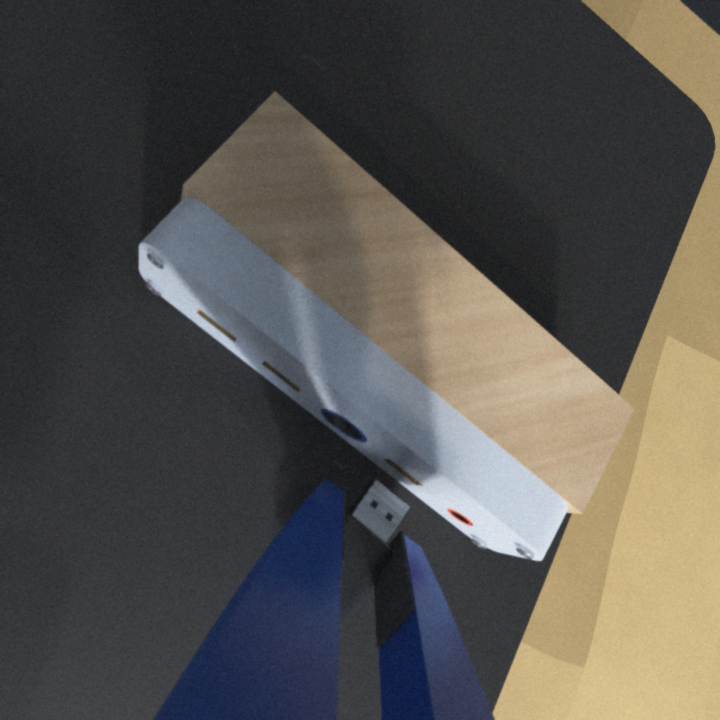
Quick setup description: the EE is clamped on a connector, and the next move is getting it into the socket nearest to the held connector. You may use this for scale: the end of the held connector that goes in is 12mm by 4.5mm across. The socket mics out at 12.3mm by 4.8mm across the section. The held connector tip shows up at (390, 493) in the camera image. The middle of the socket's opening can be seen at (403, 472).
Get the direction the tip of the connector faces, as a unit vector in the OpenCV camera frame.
[0.57, -0.73, 0.39]
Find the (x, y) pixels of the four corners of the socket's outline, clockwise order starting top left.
(382, 459), (389, 458), (423, 485), (416, 485)
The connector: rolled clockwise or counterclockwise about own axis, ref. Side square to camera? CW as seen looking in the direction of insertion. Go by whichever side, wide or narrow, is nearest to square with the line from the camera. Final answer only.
clockwise
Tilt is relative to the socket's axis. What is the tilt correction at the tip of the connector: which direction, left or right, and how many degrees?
Left, 2°
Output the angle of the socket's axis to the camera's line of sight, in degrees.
76 degrees
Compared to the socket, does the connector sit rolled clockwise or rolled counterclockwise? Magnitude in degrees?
counterclockwise, 1 degree
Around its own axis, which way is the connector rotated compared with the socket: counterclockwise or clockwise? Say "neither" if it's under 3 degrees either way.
neither
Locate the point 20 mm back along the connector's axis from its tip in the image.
(347, 556)
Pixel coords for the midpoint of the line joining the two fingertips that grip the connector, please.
(359, 526)
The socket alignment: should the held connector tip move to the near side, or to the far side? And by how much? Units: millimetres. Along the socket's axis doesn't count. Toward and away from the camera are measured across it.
0.0 mm
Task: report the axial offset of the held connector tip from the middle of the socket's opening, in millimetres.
6.7 mm
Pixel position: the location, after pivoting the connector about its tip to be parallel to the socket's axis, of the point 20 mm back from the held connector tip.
(349, 558)
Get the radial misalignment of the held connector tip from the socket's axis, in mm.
0.1 mm
